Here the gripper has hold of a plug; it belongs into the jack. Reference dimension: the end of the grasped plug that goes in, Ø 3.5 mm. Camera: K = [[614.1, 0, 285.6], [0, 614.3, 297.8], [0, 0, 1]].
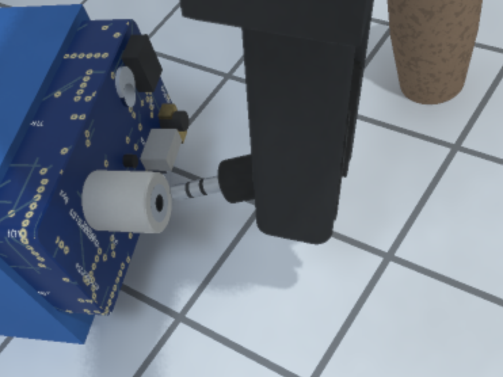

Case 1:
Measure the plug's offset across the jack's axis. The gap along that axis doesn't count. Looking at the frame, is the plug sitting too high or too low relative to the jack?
Too high
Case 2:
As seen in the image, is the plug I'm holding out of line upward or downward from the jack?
upward
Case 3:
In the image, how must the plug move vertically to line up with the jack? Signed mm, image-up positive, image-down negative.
-2.2 mm
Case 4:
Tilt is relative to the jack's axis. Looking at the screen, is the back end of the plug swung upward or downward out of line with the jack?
upward
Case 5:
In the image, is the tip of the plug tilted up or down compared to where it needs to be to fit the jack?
down
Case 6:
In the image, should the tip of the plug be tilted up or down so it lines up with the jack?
up
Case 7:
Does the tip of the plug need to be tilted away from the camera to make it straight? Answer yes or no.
no
